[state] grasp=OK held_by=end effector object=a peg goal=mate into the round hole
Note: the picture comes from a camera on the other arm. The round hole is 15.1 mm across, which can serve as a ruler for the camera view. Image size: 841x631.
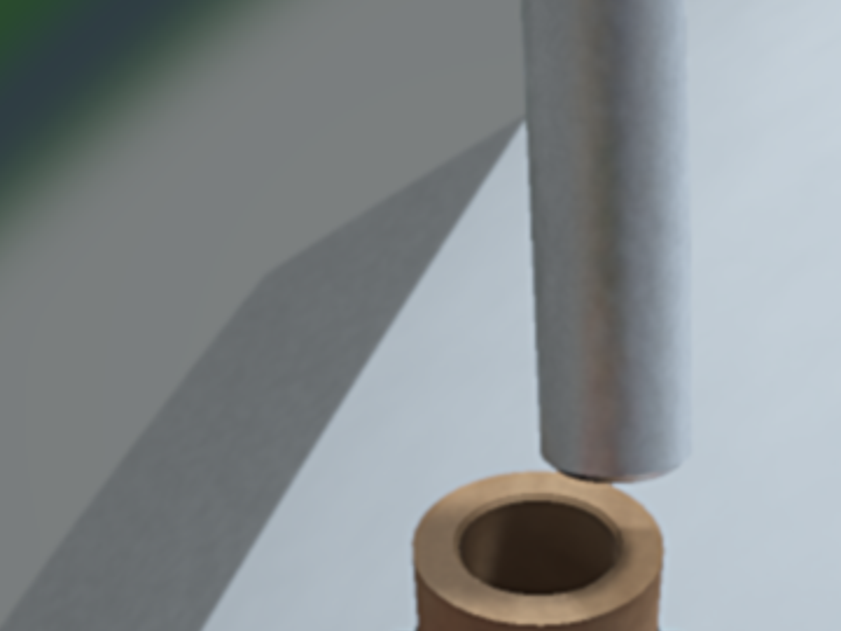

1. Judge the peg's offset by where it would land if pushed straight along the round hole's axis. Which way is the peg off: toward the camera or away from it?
Away from the camera, 0.7 mm.

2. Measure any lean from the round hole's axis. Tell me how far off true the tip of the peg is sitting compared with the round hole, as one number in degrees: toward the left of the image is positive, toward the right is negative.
-3°

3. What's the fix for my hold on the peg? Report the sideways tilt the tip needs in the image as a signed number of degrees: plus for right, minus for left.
-3°

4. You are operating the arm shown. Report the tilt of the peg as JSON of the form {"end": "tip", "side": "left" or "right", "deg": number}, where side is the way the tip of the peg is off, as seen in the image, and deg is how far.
{"end": "tip", "side": "right", "deg": 3}

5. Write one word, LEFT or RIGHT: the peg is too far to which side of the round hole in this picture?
RIGHT

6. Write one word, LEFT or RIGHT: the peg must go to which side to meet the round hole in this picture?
LEFT

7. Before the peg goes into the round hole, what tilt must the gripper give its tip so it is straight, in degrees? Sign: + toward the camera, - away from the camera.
-14°
